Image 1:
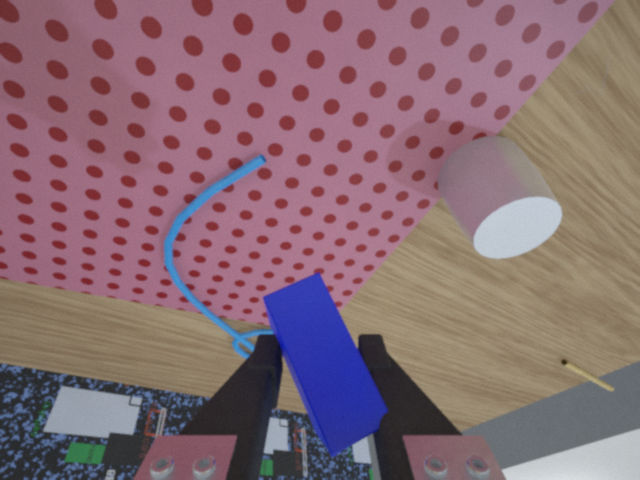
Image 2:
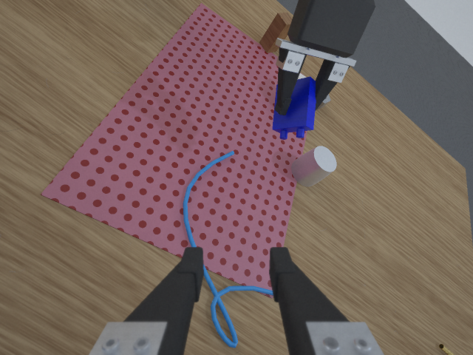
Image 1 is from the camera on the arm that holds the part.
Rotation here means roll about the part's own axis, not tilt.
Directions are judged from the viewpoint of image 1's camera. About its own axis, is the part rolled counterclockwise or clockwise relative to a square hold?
counterclockwise
